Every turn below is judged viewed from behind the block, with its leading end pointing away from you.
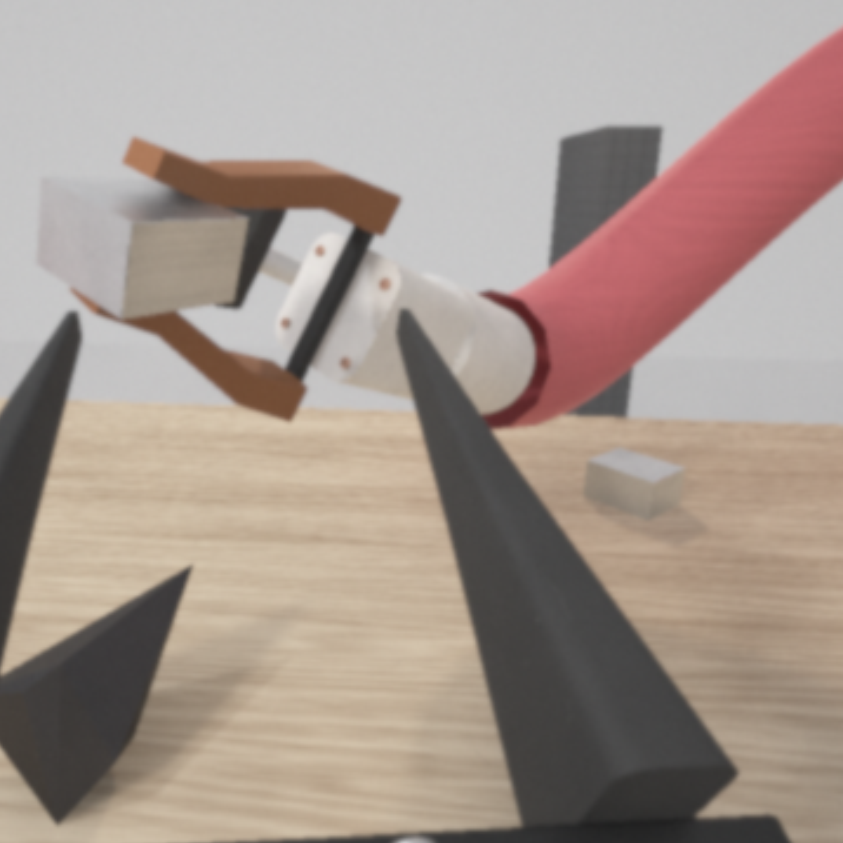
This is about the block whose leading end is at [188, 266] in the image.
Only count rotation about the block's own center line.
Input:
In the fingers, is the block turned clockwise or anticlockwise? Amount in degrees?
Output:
Clockwise, 17.7°
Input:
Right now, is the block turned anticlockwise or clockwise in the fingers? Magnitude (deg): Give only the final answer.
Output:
Clockwise, 17.7°
